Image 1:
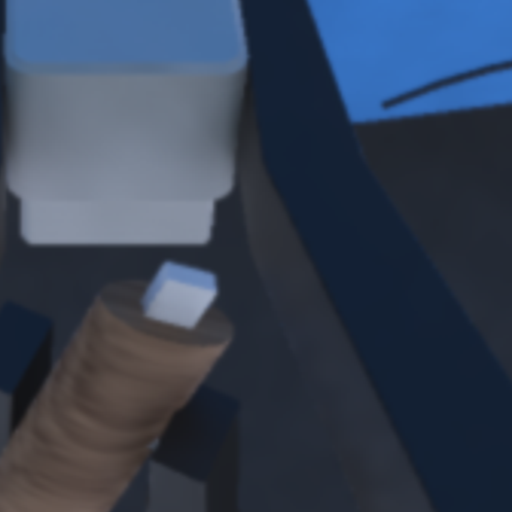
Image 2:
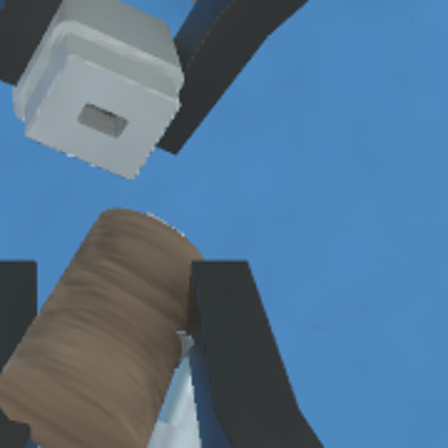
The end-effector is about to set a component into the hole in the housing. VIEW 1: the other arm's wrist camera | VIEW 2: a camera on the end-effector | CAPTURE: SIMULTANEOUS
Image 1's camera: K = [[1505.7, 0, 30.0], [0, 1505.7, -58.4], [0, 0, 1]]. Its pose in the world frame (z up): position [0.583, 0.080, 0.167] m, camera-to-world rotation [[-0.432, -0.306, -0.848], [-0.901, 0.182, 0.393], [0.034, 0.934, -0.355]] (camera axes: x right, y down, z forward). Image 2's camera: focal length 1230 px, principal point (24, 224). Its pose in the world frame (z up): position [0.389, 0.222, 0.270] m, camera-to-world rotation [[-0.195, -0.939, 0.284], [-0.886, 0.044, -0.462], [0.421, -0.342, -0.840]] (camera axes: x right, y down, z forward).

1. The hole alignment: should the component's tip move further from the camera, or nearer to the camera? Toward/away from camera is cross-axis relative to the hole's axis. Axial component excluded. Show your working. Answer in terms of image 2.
Image 2: tip at (161, 230), hole at (102, 120)
Image 1: tip at (191, 276), hole at (113, 190)
Let g be the gap along the axis, d the offset away from image 2's camera, and s the offset to the right in image 2
s ≈ 5.1 mm
In image 2 it looks 15.1 mm out along the axis: 0.49 g + 0.87 d - 0.03 s = 15.1
In image 1 it looks 8.6 mm out along the axis: 0.68 g - 0.61 d + 0.4 s = 8.6
Solving: g = 16.9 mm, d = 8.0 mm
=> nearer
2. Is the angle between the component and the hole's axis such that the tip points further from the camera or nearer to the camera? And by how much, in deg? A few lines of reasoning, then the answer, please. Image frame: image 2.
Tip at (161, 230)
30 mm back along its center line: (110, 336)
If it were straight, that would be at (194, 384)
The difference has a component of 50.2 px nearer to the camera
At about 7.05 px/mm, that's 50.2 / 7.05 = 7.1 mm
Its tail end leans asin(7.1 / 30) = 14° that way, so its tip points further from the camera
=> 14° further
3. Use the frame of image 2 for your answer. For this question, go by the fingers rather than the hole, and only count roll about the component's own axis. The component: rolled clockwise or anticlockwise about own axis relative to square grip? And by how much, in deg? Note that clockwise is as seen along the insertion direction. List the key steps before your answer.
Across its tip, its midline runs from (142, 218) to (181, 241)
Square in the fingers, that would run from (139, 227) to (184, 232)
So it's rolled about 28° clockwise
=> 28° clockwise
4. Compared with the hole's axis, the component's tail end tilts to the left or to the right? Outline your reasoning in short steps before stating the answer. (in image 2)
Tip at (161, 230)
30 mm back along its center line: (110, 336)
If it were straight, that would be at (194, 384)
The difference has a component of 73.5 px to the left
At about 9.27 px/mm, that's 73.5 / 9.27 = 7.9 mm
Its tail end leans asin(7.9 / 30) = 15° that way, so its tip points to the right
=> left
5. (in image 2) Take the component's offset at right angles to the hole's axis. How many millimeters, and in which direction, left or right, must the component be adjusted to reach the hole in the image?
5.1 mm, left
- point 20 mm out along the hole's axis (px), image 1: (107, 320)
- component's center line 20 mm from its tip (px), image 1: (118, 388)
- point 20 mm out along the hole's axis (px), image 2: (115, 199)
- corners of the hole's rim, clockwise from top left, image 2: (86, 101), (129, 120), (118, 139), (75, 121)
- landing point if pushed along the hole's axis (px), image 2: (147, 162)
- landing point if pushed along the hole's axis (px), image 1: (202, 165)
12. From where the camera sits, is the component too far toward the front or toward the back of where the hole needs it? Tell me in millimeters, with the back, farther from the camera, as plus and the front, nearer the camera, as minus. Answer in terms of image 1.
+4.3 mm
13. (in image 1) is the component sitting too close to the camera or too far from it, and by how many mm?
too far from the camera, 4.3 mm
